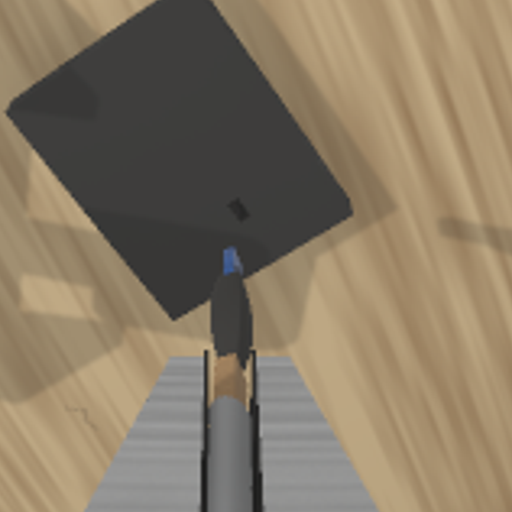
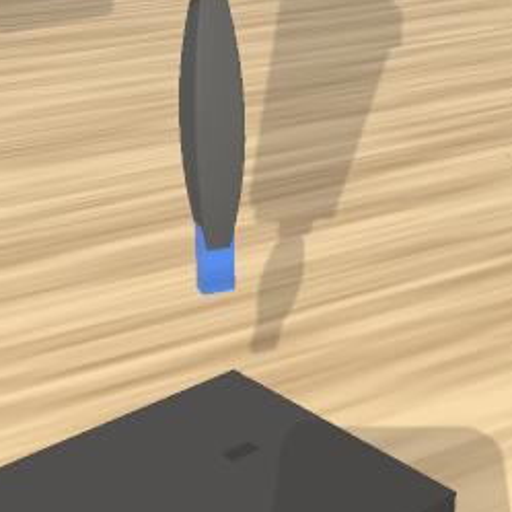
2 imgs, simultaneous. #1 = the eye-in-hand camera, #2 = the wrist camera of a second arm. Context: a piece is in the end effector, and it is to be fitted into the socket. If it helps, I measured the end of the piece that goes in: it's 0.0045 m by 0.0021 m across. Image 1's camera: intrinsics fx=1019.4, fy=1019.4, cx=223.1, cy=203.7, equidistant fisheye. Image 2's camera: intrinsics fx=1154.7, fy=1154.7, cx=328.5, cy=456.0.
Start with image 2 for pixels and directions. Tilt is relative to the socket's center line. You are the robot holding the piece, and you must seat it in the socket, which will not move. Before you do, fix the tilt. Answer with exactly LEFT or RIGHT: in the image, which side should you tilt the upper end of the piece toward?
LEFT
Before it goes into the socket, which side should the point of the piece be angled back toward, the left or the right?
It should be angled back toward the right.
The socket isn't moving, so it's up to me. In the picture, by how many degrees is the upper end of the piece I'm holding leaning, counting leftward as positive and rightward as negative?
-2°
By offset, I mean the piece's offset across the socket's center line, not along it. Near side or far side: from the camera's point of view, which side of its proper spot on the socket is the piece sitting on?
Near side
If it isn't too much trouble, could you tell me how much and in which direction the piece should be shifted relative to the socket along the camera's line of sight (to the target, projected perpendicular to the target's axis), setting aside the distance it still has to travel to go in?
2 mm away from the camera
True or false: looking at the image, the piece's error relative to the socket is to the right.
False
